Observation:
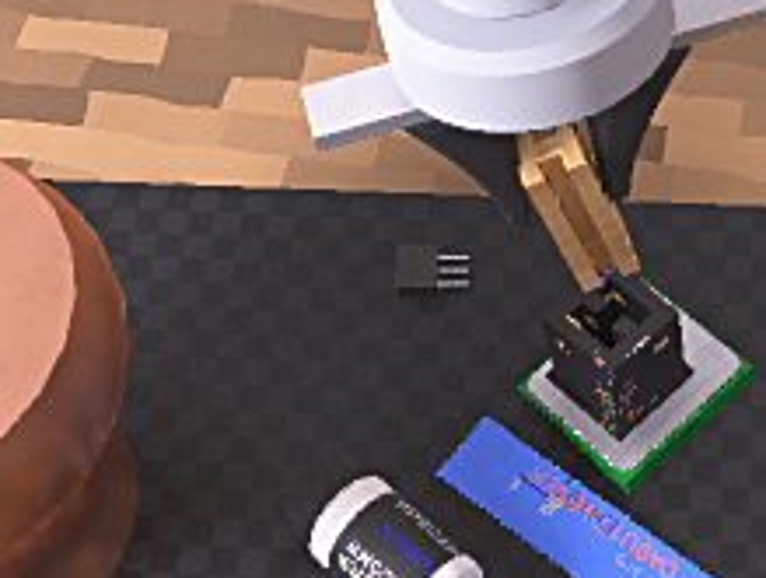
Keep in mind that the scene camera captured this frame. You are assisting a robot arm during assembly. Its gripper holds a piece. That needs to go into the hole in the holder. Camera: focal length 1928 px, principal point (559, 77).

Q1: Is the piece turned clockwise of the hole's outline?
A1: Yes.

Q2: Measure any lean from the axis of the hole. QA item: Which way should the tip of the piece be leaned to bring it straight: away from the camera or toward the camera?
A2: The tip should be leaned 7° toward the camera.

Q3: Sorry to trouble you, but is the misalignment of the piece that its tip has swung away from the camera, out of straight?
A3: Yes

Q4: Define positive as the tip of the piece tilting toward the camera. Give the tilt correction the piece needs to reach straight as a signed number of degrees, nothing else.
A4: 7

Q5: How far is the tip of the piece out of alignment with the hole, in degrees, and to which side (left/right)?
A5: 9 degrees, right
